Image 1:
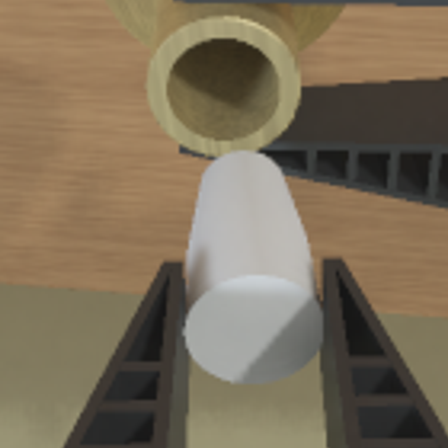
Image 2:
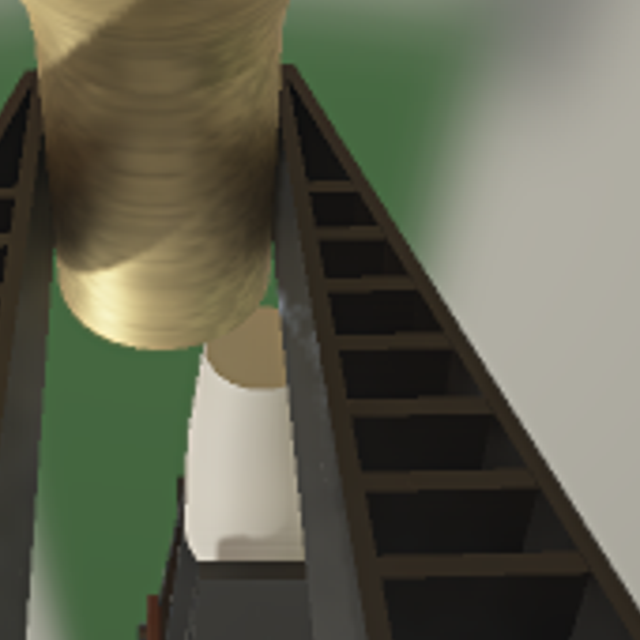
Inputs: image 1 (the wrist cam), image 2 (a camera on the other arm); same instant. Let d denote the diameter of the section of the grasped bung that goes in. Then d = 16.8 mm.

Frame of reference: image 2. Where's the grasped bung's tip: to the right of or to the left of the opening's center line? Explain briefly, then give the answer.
Tip at (259, 346), opening at (164, 267)
Gap along the axis ≈ 10.6 mm
Pushed straight in, it lands at (261, 284)
Its miss has a component of 97.9 px to the right
Scale that way ≈ 8.92 px/mm
Offset = 97.9 / 8.92 = 11.0 mm
Final answer: Right

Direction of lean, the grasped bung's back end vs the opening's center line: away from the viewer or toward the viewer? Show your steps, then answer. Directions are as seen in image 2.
Tip at (259, 346)
30 mm back along its center line: (252, 504)
If it were straight, that would be at (252, 496)
The difference has a component of 8.4 px toward the viewer
At about 6.85 px/mm, that's 8.4 / 6.85 = 1.2 mm
Its back end leans asin(1.2 / 30) = 2° that way, so its tip points away from the viewer
Final answer: Toward

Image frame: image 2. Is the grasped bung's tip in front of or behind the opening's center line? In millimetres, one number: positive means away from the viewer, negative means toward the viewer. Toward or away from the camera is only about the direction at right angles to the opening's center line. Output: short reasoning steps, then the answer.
Image 2: tip at (259, 346), opening at (164, 267)
Image 1: tip at (242, 187), opening at (223, 90)
Let g be the gap along the axis, d the offset away from image 2's camera, and s the offset to the right in image 2
s ≈ 11.0 mm
In image 2 it looks 9.3 mm out along the axis: 0.68 g - 0.73 d + 0.04 s = 9.3
In image 1 it looks 3.2 mm across the axis (right is positive): -1.0 d + 0.08 s = 3.2
Solving: g = 10.5 mm, d = -2.3 mm
Final answer: -2.3
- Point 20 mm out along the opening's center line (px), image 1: (222, 157)
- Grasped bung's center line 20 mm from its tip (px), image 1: (249, 265)
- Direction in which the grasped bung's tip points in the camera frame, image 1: [-0.05, -0.59, 0.81]
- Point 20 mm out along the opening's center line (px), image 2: (166, 380)
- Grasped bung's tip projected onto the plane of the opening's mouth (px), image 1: (242, 151)
